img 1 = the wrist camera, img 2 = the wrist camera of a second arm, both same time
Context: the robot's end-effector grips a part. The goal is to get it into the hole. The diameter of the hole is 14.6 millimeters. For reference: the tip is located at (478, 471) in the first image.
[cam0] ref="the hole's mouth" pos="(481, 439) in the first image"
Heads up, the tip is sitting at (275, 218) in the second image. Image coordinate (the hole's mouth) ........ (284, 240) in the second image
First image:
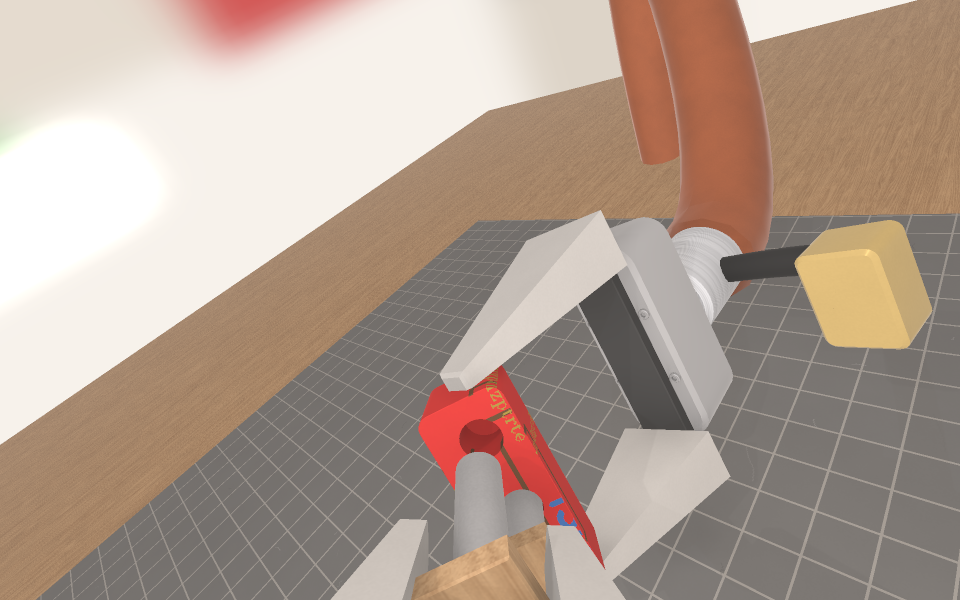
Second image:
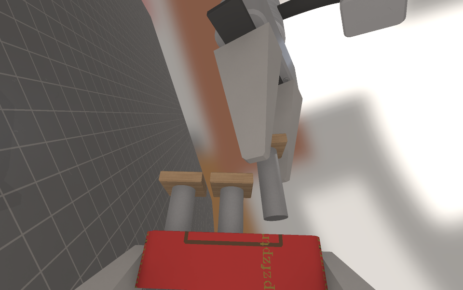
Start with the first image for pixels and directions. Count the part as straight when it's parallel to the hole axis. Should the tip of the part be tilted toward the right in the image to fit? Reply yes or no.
yes

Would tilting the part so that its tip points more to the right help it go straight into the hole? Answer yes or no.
yes

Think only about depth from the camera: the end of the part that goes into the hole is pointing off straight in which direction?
Toward the camera

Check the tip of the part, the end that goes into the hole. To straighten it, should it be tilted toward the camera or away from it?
Away from it

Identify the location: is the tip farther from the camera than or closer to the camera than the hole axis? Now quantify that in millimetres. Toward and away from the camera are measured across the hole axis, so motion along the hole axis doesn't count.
farther, 4.0 mm

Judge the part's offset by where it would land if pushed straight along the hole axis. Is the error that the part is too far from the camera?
Yes

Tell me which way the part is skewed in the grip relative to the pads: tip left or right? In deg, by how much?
left, 4.6°
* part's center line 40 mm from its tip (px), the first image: (483, 584)
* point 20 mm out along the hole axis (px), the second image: (281, 203)
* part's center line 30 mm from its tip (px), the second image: (268, 169)
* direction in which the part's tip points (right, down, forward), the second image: [0.06, 0.86, -0.51]
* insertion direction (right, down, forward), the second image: [-0.03, 0.84, -0.54]
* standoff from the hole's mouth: 12.0 mm
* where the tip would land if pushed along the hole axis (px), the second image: (277, 240)
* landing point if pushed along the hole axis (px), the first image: (480, 450)

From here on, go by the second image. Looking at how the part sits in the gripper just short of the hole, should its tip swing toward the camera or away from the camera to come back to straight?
Its tip should swing 3.3° toward the camera.

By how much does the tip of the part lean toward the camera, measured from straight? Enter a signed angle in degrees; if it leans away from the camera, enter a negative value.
-3.3°
